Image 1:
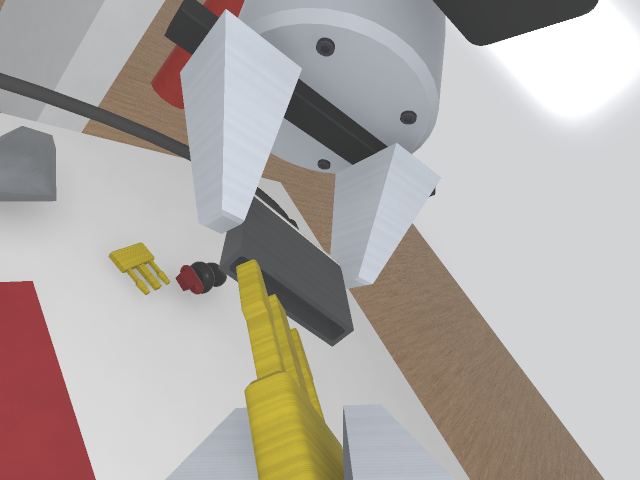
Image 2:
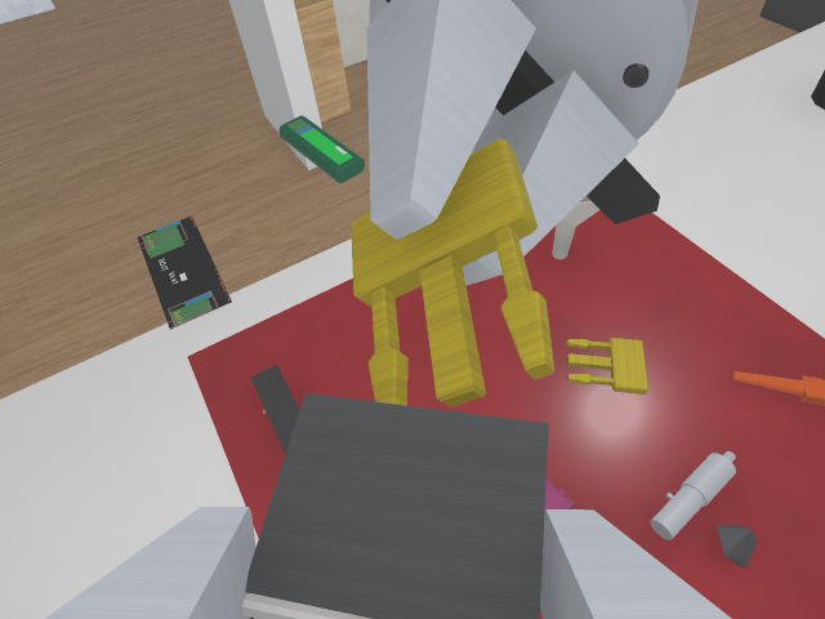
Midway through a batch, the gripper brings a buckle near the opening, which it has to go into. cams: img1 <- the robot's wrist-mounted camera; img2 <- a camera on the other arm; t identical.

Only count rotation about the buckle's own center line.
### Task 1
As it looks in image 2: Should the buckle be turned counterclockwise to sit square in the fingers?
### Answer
yes

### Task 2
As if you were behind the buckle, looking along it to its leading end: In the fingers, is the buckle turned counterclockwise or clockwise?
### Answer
counterclockwise

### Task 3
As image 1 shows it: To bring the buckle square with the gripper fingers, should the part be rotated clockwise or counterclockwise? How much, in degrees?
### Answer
clockwise, 15.3°

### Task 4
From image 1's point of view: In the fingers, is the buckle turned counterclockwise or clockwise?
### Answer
counterclockwise
